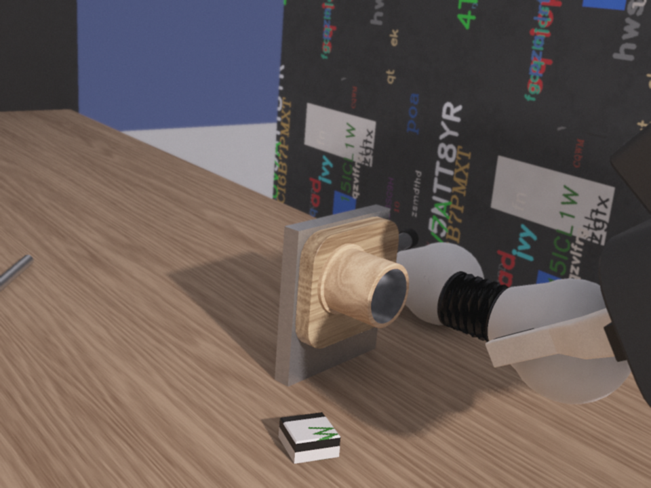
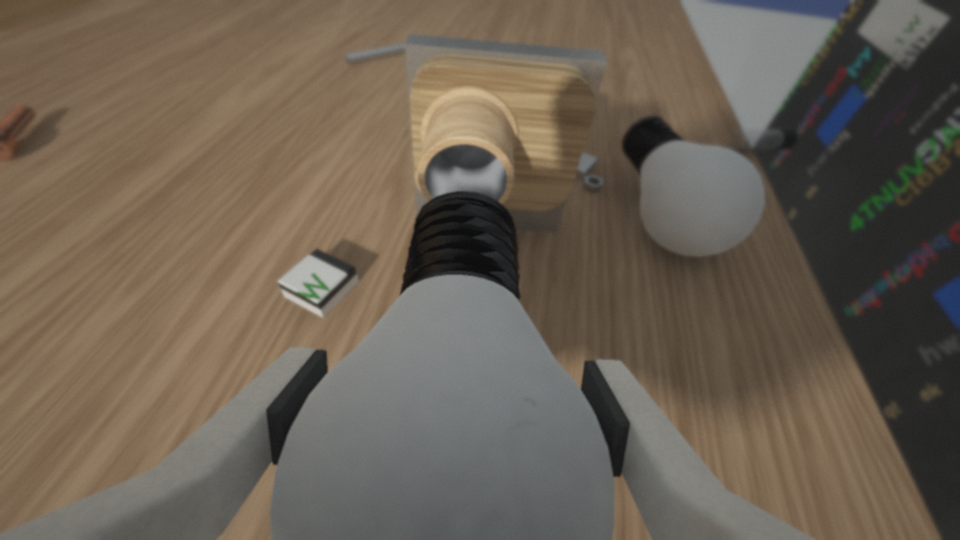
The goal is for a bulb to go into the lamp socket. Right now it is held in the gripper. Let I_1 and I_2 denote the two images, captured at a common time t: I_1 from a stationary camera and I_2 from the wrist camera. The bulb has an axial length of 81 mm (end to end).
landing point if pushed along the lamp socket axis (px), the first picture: (392, 276)

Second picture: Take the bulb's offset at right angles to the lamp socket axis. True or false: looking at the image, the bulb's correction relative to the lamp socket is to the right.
False

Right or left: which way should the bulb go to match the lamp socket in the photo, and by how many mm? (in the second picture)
Left, 1 mm
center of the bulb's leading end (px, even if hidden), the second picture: (465, 229)

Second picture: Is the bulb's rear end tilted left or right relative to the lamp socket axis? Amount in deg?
0.0°
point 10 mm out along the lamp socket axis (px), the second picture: (464, 200)
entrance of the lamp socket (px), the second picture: (465, 181)
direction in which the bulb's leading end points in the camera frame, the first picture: [-0.74, -0.26, 0.62]
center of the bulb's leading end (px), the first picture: (452, 298)
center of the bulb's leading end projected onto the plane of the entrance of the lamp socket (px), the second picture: (470, 155)
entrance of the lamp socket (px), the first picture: (389, 296)
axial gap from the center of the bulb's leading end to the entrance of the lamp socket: 33 mm
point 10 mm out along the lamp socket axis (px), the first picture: (406, 302)

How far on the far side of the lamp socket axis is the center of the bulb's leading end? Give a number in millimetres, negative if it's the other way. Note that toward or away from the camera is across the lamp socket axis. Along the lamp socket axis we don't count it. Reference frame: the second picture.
-10

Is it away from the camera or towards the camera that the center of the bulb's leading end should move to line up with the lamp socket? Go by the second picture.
away
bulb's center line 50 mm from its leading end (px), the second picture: (451, 435)
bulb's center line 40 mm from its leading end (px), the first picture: (534, 327)
